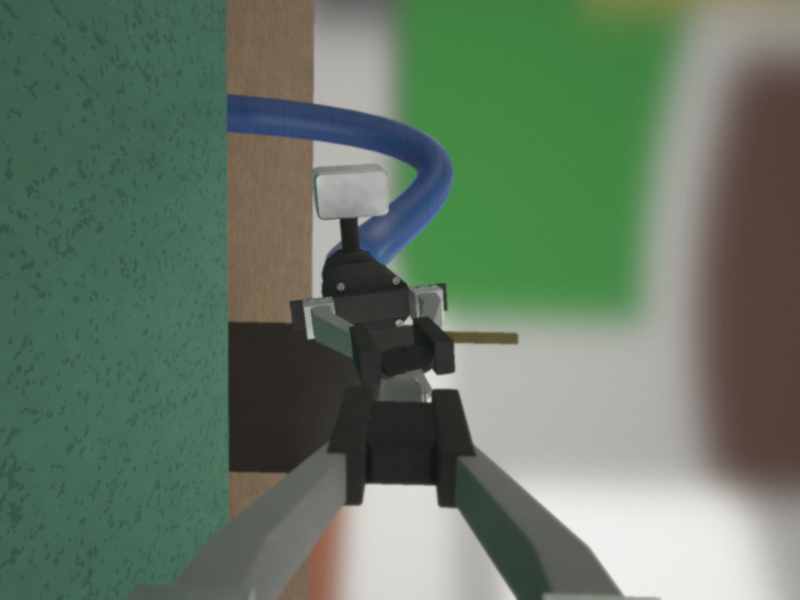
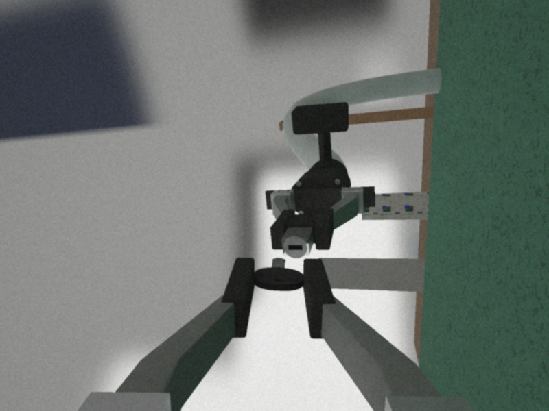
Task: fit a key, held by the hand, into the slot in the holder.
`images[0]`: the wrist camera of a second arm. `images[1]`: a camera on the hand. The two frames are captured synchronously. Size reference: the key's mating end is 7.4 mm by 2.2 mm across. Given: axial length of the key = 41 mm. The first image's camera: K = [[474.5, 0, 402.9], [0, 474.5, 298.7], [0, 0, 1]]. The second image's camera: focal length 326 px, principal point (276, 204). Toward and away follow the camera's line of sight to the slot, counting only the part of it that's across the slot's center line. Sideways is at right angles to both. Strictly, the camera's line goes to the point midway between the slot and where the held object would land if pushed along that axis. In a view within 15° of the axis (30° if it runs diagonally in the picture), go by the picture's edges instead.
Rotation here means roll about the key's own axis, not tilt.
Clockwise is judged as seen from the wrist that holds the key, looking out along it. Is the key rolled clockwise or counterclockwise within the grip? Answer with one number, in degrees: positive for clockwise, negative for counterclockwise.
2
